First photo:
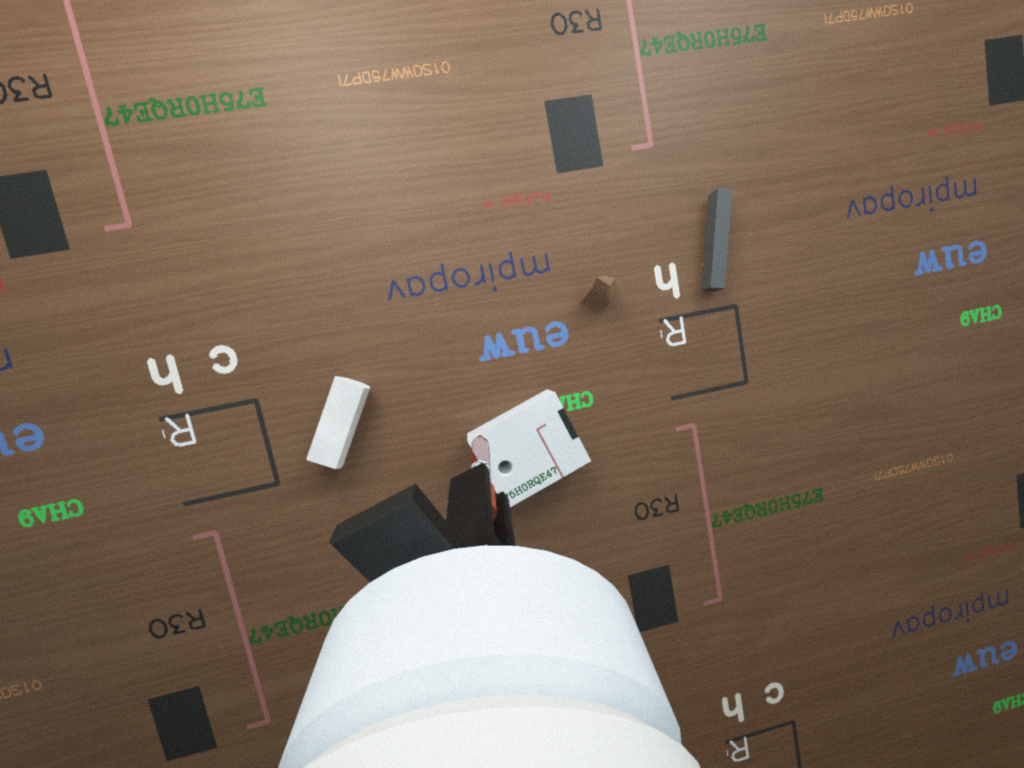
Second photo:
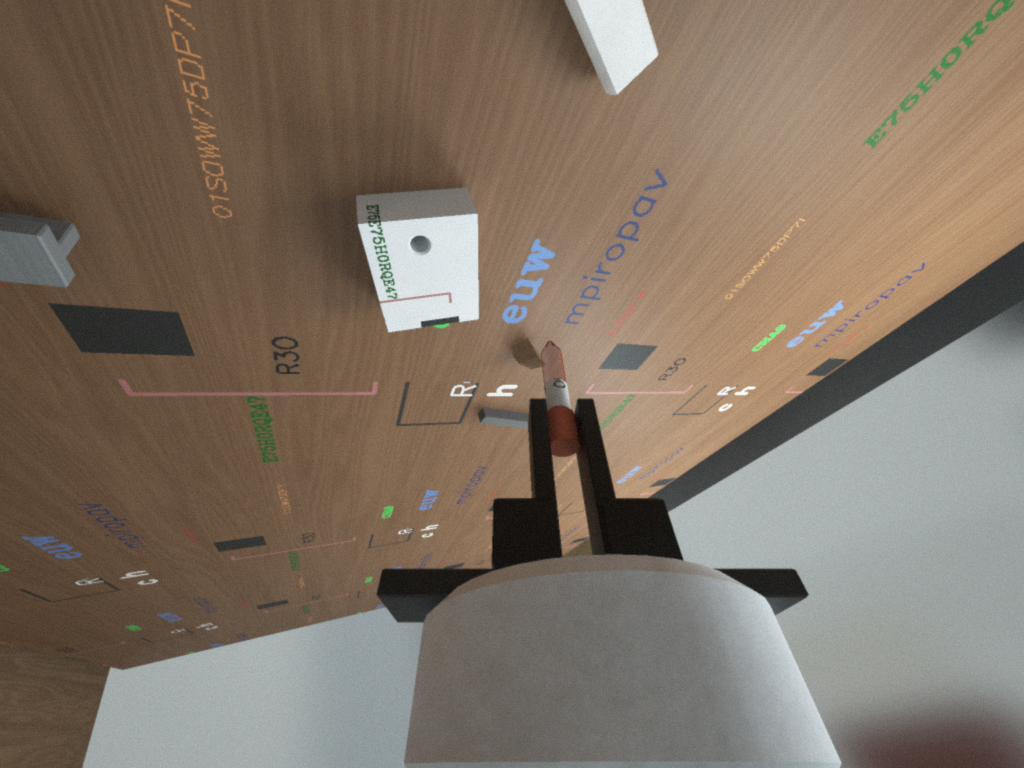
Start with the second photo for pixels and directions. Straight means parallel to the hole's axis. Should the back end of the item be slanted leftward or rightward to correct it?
It should be slanted rightward.
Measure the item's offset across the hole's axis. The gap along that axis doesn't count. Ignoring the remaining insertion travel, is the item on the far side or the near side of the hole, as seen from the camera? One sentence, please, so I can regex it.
It is on the far side.
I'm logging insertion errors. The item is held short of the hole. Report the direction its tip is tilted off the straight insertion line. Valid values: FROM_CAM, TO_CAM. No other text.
FROM_CAM
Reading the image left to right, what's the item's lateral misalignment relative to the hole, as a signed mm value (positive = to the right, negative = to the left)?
+43 mm
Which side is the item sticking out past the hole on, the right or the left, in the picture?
right
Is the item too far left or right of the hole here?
right
